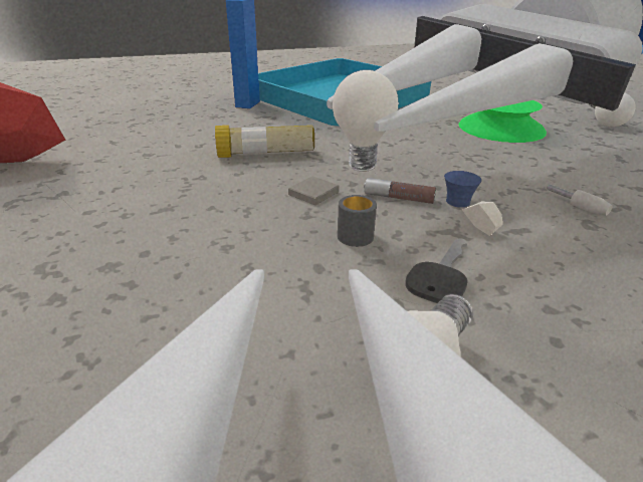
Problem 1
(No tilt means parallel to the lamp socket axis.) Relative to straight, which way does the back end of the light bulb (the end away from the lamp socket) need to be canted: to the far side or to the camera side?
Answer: Far side
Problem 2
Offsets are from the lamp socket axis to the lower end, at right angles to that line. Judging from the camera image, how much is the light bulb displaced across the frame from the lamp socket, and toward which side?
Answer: 1.3 mm toward the right
